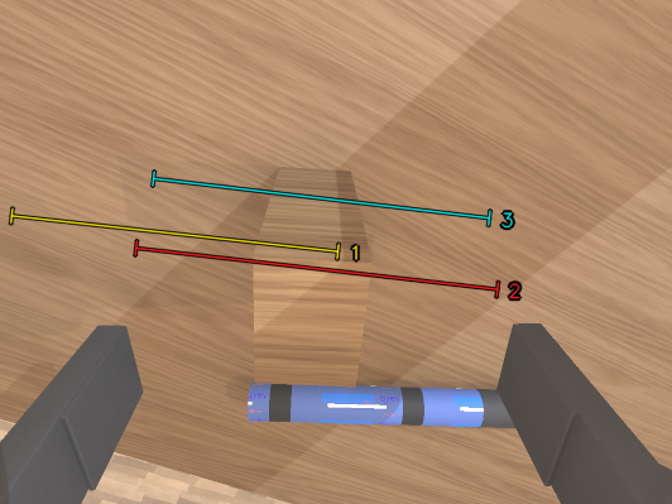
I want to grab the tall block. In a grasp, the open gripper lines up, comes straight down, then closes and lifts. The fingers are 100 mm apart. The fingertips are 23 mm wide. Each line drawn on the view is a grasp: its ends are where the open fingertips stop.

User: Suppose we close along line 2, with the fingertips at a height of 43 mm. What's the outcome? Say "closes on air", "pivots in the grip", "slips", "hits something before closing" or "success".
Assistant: success
